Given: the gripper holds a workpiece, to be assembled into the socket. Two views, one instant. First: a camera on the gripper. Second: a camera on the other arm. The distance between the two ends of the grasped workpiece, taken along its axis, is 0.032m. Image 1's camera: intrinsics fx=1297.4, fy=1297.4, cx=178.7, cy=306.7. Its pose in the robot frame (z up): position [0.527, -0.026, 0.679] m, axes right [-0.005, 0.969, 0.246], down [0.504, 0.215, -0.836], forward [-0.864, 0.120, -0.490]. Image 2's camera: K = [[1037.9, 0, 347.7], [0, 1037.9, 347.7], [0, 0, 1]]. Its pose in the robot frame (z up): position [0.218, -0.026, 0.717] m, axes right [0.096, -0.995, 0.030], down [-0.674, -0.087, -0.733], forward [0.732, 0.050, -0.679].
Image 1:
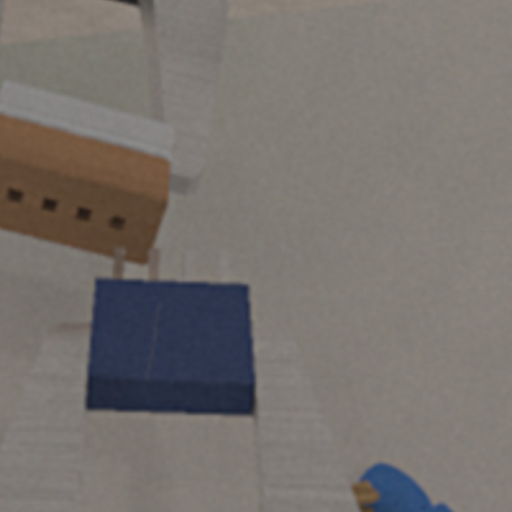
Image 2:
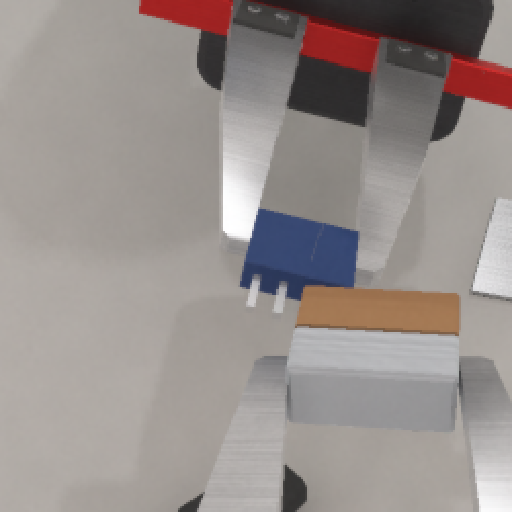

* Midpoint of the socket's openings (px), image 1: (66,210)
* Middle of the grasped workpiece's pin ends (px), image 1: (171,252)
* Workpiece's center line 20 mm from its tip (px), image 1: (170,337)
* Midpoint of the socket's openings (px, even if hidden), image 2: (380,316)
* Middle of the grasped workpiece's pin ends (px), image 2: (290,319)
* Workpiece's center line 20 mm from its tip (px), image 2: (300,262)
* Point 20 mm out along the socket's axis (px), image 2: (387,256)
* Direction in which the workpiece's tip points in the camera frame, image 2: [-0.06, 0.59, -0.81]
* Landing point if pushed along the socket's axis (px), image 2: (290,320)
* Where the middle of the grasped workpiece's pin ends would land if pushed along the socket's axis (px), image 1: (171,251)

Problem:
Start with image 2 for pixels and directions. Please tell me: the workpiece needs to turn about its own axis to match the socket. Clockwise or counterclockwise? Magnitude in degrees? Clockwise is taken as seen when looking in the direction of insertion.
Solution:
14 degrees clockwise

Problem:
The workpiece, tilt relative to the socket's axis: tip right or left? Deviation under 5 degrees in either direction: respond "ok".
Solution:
ok

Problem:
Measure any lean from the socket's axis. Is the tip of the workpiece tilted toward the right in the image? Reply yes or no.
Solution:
yes

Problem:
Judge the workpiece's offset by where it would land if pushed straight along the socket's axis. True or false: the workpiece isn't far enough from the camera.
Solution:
False

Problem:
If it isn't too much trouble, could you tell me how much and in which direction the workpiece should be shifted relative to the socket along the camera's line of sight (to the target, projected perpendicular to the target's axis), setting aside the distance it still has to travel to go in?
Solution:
4.6 mm toward the camera

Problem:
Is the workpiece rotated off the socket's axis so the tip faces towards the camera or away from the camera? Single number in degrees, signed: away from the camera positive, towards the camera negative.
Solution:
-2

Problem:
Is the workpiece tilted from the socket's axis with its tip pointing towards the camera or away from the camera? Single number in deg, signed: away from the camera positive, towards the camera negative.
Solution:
-2

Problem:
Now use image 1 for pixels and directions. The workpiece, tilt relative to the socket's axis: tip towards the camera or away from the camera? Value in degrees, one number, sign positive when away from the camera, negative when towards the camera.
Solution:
-2

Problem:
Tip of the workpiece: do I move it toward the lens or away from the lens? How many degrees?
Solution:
Away from the lens, 2°
